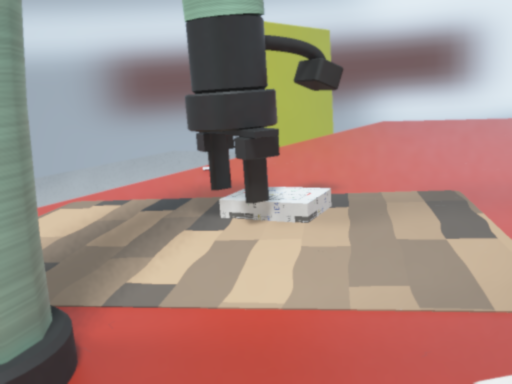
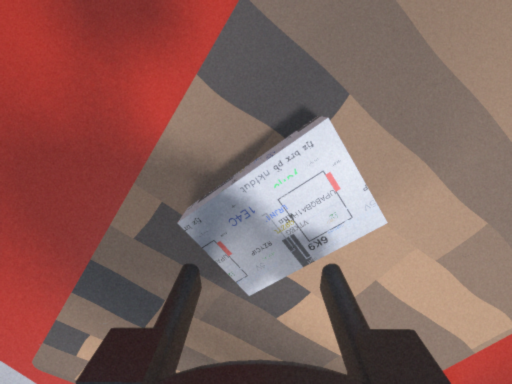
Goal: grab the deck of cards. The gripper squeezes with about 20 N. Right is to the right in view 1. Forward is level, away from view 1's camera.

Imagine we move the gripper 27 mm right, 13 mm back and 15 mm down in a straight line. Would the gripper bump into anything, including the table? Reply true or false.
true
